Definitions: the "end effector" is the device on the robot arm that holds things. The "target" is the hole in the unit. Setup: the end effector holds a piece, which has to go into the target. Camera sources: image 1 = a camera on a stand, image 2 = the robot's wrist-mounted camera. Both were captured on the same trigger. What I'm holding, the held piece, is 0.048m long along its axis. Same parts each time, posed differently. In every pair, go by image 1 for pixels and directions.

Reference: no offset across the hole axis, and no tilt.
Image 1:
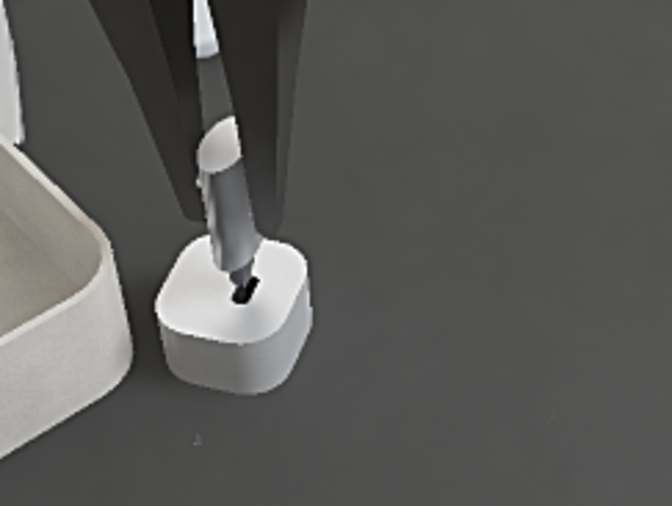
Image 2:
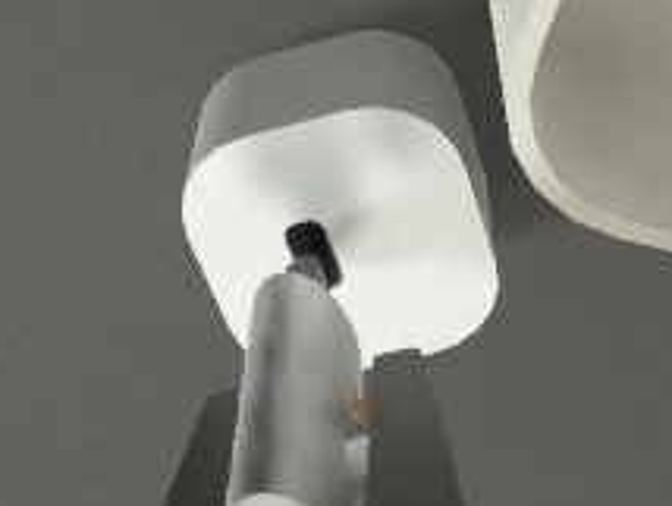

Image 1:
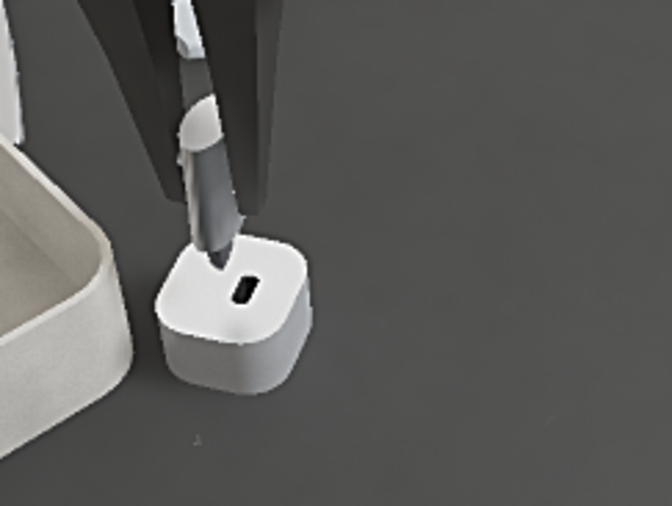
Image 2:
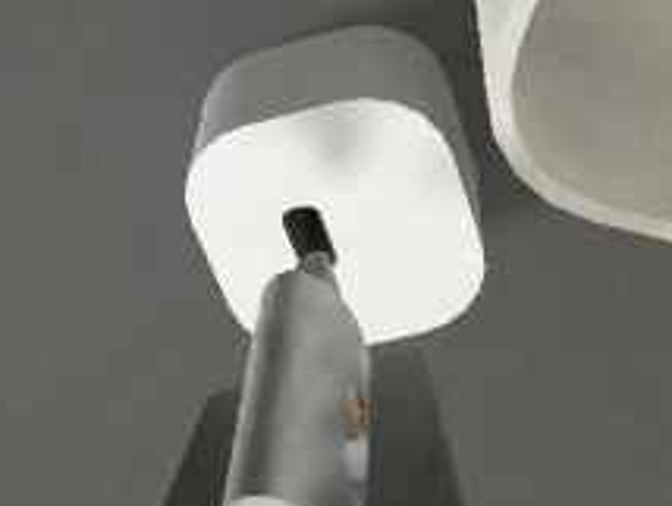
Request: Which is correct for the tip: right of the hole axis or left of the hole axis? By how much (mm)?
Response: left, 4.8 mm
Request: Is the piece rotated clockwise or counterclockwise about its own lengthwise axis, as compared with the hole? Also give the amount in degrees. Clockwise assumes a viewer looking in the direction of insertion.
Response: 0 deg
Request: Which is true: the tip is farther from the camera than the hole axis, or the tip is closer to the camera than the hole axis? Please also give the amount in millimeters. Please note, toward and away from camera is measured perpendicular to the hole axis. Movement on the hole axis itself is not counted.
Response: closer, 1.6 mm
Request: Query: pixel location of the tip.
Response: (222, 262)
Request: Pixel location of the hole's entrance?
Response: (244, 289)
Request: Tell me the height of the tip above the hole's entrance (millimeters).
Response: 12.8 mm

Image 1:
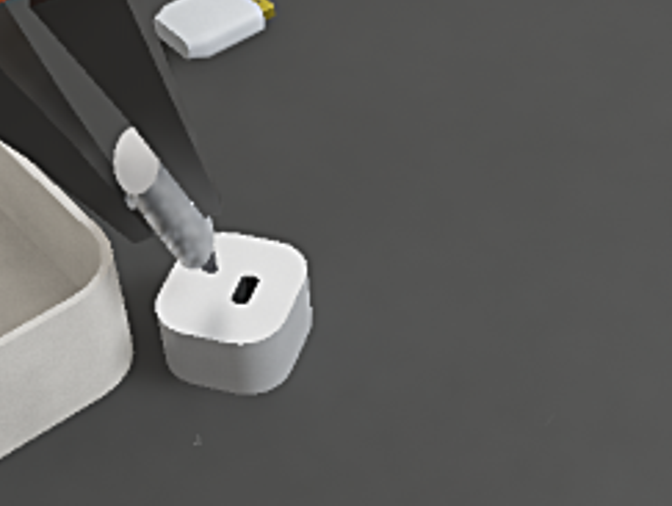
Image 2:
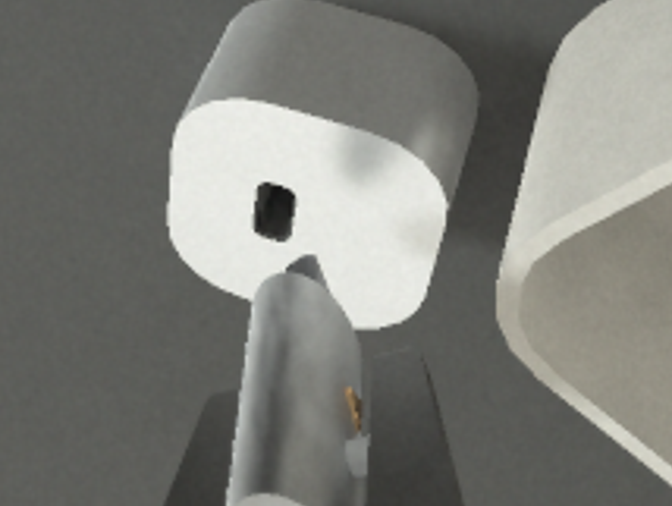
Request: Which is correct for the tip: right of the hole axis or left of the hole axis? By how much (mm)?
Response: left, 7.3 mm
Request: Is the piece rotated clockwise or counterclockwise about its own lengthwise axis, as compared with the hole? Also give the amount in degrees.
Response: counterclockwise, 27 deg
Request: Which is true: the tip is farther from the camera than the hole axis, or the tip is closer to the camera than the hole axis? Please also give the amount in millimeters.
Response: farther, 2.2 mm
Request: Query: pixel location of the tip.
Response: (213, 264)
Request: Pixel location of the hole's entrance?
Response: (244, 289)
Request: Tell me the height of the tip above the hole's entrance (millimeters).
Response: 8.7 mm

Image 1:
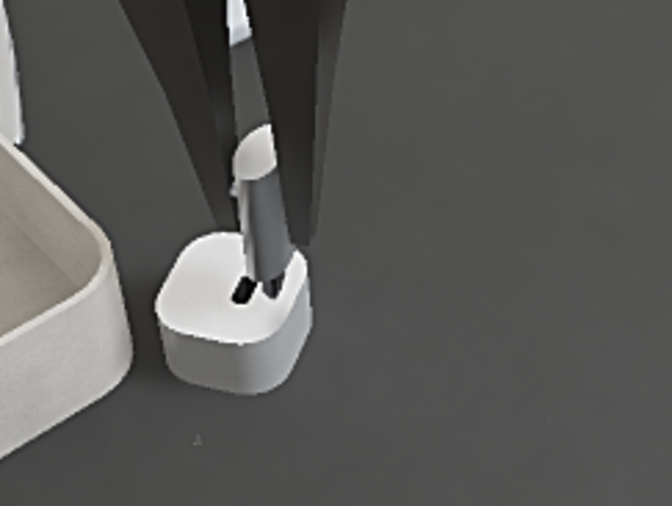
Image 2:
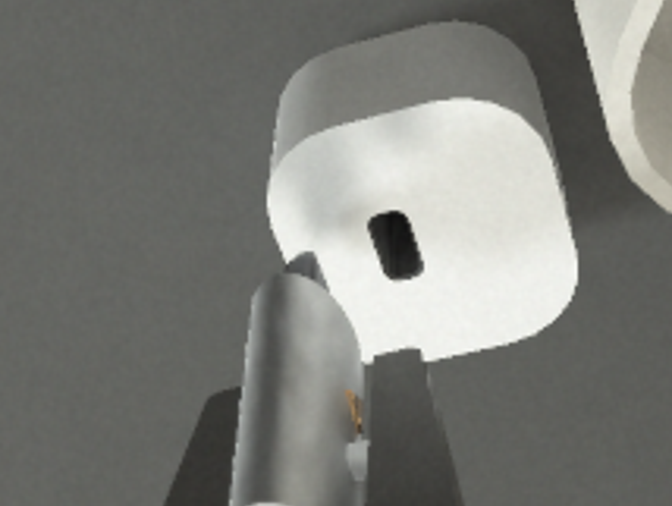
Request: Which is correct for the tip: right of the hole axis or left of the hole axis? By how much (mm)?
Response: right, 7.9 mm
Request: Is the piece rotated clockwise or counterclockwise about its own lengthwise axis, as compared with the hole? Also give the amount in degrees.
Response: 0 deg
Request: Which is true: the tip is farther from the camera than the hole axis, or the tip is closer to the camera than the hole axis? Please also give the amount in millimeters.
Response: closer, 7.0 mm
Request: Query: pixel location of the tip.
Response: (275, 292)
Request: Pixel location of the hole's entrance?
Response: (244, 289)
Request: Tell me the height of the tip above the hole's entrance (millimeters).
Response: 4.7 mm

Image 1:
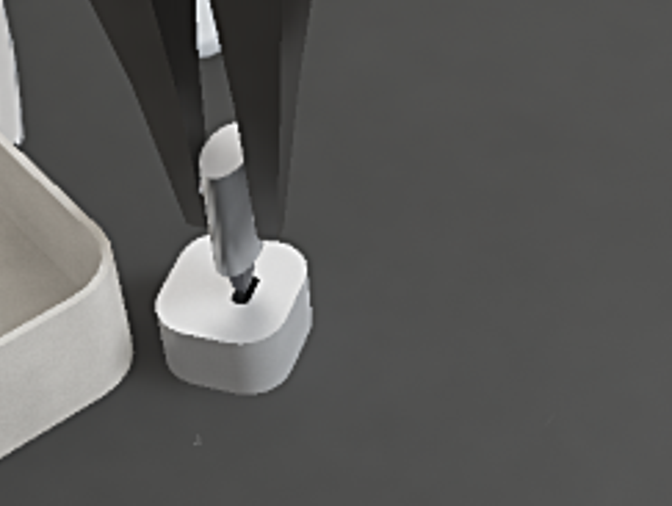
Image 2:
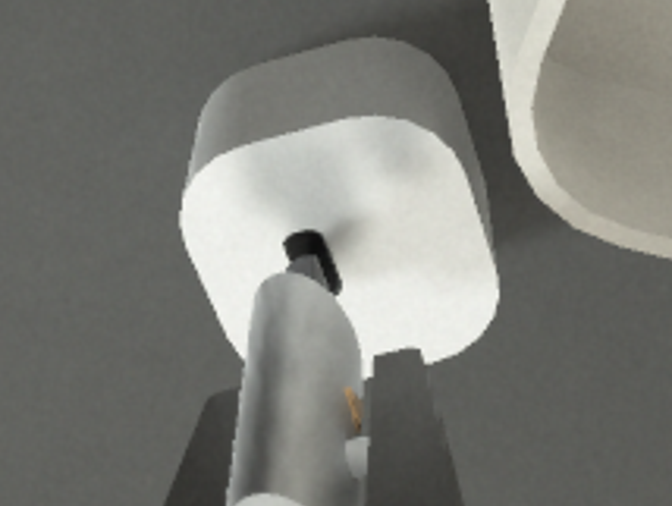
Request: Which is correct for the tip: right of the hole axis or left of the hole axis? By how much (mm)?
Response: 0.0 mm
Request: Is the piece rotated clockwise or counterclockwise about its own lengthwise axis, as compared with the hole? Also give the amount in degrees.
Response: 0 deg
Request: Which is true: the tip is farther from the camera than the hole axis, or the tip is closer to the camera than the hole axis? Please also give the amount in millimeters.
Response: closer, 0.1 mm
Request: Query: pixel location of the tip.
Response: (244, 285)
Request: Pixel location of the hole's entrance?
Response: (244, 289)
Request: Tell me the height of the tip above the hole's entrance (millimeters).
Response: 1.5 mm
